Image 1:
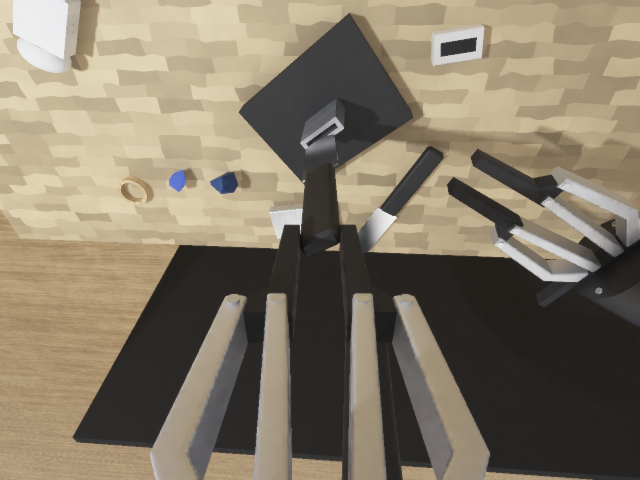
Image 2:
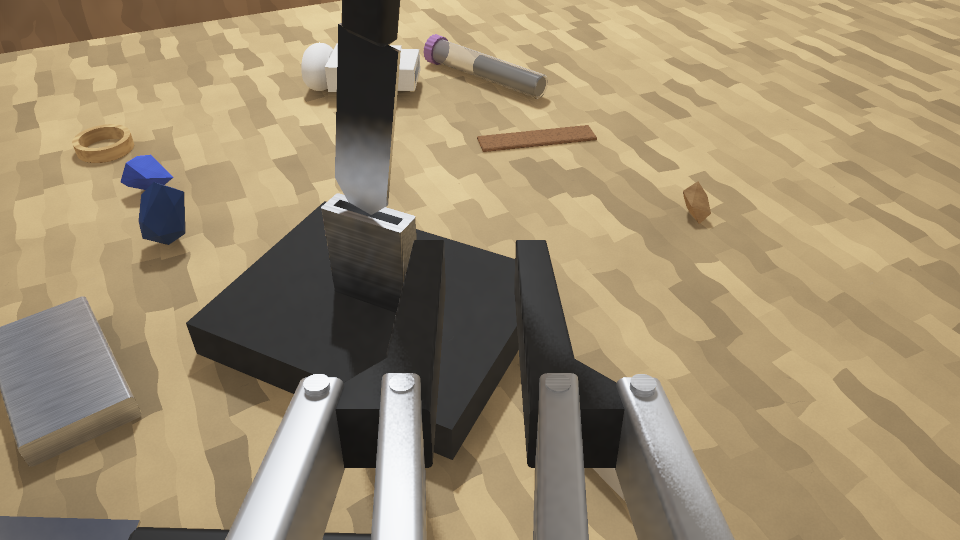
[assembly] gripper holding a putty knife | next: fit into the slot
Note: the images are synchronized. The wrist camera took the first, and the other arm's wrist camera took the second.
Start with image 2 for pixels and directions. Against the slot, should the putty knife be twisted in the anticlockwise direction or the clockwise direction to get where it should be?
anticlockwise
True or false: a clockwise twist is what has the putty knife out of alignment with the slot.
True
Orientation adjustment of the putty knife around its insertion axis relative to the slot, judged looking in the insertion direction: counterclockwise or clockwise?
counterclockwise
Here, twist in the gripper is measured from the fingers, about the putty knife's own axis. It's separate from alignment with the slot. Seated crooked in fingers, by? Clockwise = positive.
-29°
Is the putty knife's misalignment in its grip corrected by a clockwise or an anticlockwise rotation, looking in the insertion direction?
Clockwise
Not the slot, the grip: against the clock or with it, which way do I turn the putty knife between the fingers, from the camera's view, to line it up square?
with
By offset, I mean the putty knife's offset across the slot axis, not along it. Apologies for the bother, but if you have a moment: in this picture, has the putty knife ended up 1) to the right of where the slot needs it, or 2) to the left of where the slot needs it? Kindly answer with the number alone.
2
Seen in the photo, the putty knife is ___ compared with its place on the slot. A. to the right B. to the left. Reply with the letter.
B
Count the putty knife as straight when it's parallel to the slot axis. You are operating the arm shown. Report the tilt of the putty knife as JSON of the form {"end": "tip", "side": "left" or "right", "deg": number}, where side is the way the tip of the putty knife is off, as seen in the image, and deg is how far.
{"end": "tip", "side": "left", "deg": 8}
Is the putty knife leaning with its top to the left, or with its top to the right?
Top to the right
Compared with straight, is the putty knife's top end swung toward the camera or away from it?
The top end is swung toward the camera.
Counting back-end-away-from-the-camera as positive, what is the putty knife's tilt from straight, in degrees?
-2 degrees
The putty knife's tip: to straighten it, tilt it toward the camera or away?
Toward, by 2°.
